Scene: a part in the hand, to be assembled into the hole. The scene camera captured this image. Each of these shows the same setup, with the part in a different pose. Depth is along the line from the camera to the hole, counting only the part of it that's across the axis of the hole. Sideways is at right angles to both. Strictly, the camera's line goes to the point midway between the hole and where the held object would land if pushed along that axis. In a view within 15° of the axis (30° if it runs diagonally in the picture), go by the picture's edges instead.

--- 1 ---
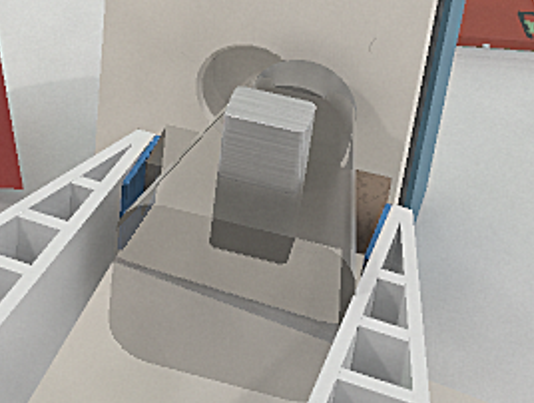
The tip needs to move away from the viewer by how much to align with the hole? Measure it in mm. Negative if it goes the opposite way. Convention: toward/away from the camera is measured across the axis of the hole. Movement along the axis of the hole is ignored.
7.5

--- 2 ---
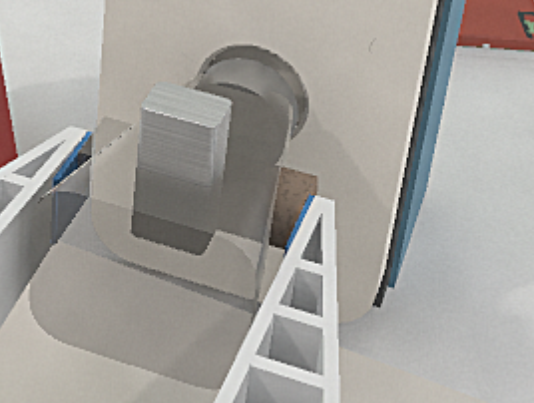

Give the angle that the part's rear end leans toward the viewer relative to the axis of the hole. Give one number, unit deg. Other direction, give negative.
0

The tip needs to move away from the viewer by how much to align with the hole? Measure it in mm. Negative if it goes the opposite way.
0.3

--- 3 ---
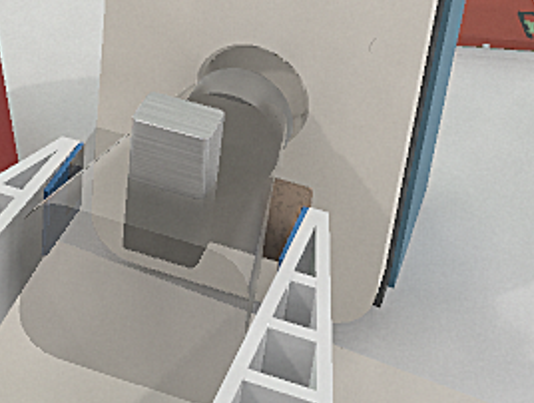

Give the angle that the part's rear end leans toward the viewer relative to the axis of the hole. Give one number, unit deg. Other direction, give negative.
0

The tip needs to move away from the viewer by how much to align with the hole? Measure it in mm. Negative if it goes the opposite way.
0.0

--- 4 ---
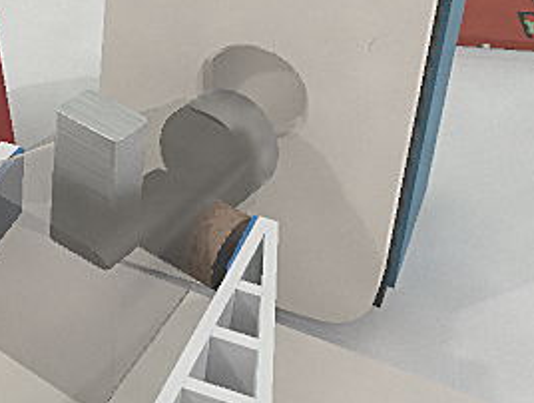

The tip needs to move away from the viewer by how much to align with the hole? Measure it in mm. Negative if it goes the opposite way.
-2.6

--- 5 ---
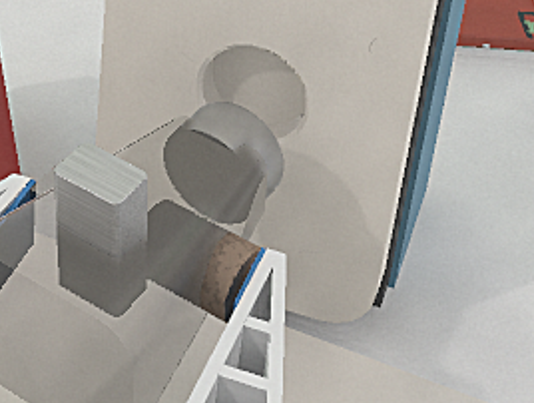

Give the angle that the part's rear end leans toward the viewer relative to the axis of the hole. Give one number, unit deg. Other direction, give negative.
-12

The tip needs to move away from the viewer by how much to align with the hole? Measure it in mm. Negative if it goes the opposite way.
-1.8
